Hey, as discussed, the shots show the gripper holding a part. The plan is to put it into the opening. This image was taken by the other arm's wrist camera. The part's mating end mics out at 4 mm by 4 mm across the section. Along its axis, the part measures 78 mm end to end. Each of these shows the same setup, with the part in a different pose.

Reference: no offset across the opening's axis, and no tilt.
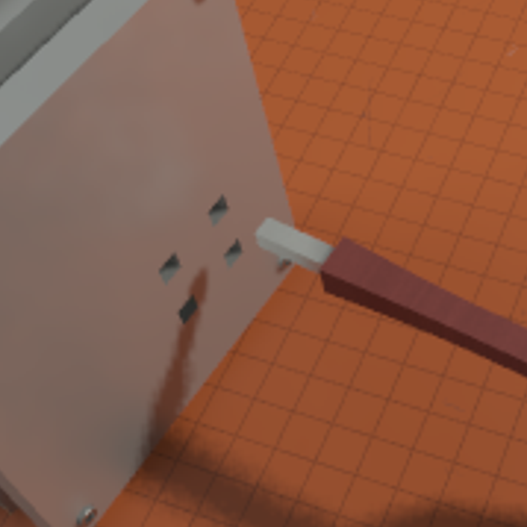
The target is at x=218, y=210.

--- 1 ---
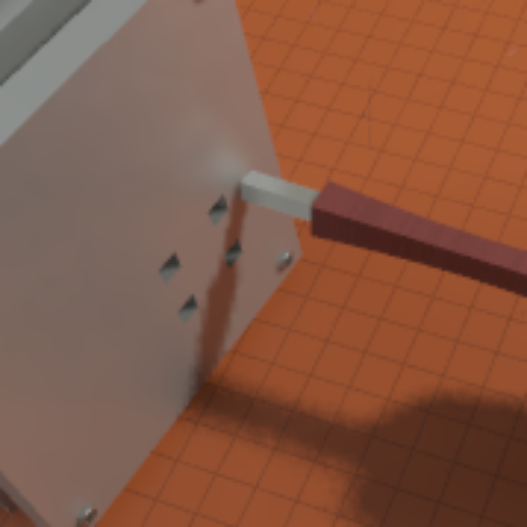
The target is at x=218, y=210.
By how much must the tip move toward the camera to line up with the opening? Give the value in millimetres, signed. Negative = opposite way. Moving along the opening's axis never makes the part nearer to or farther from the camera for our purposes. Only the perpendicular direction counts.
+4.3

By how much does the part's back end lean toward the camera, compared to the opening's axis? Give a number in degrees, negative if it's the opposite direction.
-5

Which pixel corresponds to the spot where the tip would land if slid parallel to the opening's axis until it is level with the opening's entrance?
x=244, y=183

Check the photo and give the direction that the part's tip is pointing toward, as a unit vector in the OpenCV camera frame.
[-0.93, -0.30, 0.22]

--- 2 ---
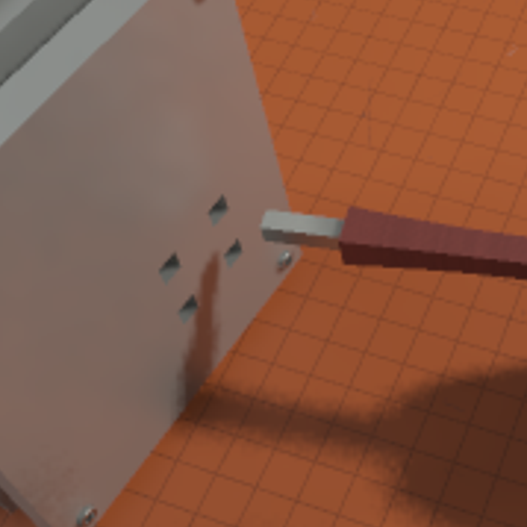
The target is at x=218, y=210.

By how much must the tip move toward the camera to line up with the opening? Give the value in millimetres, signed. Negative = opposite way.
+1.9

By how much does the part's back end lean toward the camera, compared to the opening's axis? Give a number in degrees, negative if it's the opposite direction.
-9

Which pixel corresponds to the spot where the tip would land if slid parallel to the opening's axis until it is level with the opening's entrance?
x=226, y=207

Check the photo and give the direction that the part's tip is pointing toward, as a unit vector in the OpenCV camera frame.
[-0.98, -0.13, 0.15]

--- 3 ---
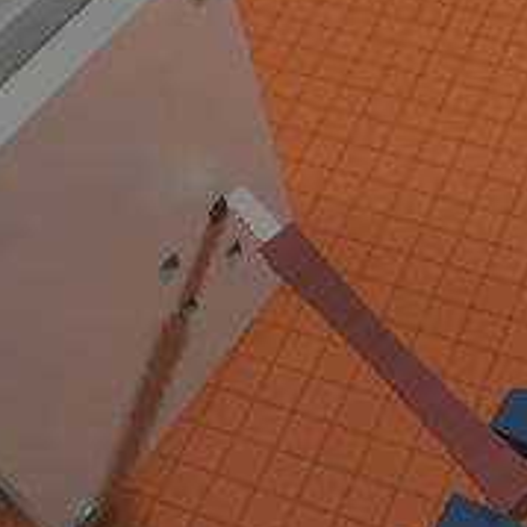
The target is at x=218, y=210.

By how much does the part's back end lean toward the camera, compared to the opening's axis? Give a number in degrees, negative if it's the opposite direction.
+14

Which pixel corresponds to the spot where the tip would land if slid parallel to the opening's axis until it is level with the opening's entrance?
x=226, y=192

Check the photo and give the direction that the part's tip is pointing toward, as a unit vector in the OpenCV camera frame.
[-0.62, -0.58, 0.53]

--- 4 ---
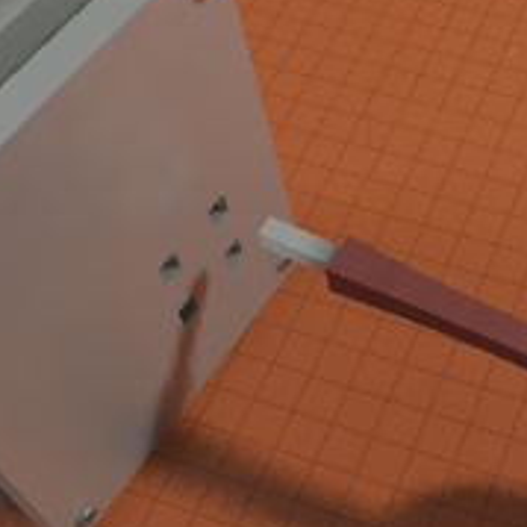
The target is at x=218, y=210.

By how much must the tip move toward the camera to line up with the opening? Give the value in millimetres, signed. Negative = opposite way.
0.0

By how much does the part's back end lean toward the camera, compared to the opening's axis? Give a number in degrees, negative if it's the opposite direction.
-3

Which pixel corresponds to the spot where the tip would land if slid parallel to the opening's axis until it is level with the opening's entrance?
x=219, y=209

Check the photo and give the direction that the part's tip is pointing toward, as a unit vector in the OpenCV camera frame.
[-0.89, -0.38, 0.26]

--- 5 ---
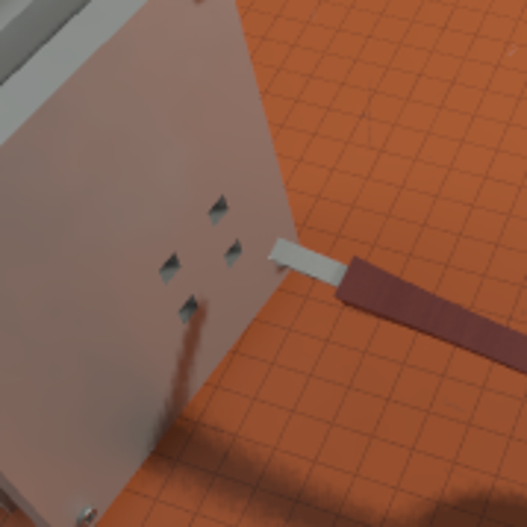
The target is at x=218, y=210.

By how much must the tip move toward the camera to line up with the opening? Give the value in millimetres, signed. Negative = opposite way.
+2.9

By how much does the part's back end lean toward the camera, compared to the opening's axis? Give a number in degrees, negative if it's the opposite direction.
-1

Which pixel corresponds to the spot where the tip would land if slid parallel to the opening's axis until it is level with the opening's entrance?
x=221, y=224

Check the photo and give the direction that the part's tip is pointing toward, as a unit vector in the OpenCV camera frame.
[-0.88, -0.36, 0.30]

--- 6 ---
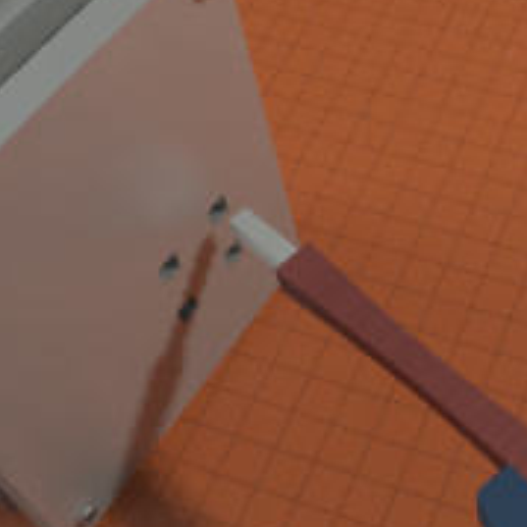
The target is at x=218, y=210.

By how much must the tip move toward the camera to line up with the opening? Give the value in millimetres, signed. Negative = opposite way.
-0.2

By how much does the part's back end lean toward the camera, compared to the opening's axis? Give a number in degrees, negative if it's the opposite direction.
+7

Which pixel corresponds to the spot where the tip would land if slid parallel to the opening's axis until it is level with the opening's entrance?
x=218, y=210

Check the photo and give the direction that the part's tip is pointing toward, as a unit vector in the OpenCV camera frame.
[-0.72, -0.55, 0.42]

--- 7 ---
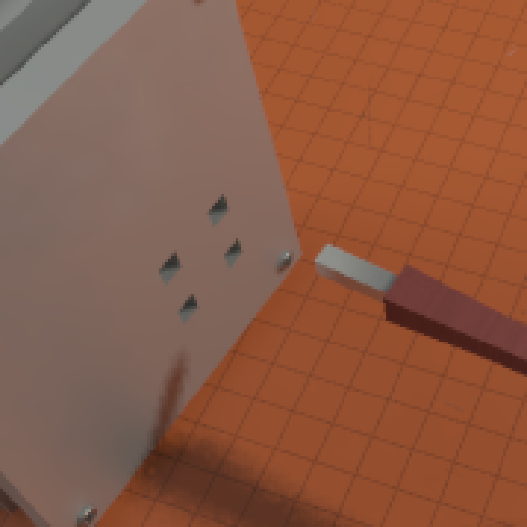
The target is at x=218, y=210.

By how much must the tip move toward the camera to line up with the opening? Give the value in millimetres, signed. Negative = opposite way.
+0.1

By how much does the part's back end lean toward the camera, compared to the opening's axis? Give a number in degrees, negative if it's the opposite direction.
0

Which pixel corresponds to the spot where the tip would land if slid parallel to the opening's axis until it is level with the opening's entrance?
x=218, y=211

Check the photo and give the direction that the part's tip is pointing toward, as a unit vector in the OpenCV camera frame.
[-0.87, -0.38, 0.31]
